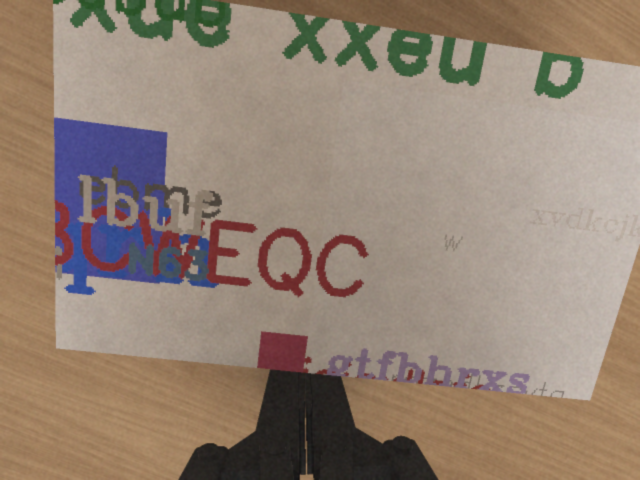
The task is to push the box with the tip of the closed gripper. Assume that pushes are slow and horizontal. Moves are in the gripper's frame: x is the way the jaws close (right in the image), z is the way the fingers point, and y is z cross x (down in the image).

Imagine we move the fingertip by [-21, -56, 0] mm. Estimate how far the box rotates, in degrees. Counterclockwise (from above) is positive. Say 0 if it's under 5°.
-13

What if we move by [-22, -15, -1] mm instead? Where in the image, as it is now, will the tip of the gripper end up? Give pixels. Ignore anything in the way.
[231, 359]
